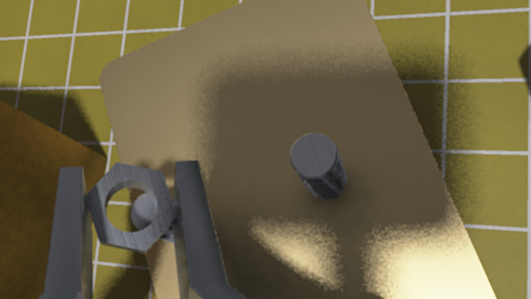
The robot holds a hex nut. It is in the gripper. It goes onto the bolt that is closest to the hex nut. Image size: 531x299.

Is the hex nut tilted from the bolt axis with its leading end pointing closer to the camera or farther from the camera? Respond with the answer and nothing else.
farther

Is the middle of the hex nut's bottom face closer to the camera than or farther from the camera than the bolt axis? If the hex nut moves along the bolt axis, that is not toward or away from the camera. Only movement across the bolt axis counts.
closer

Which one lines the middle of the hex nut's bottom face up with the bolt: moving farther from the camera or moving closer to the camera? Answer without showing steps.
farther

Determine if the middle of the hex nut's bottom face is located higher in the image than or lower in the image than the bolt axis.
lower

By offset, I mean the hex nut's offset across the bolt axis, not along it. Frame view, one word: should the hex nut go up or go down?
up
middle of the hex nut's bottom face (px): (131, 211)
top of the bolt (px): (149, 212)
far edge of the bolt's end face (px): (131, 205)
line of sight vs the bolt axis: 22 degrees
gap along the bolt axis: 11.7 mm
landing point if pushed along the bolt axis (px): (150, 219)
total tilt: 22 degrees
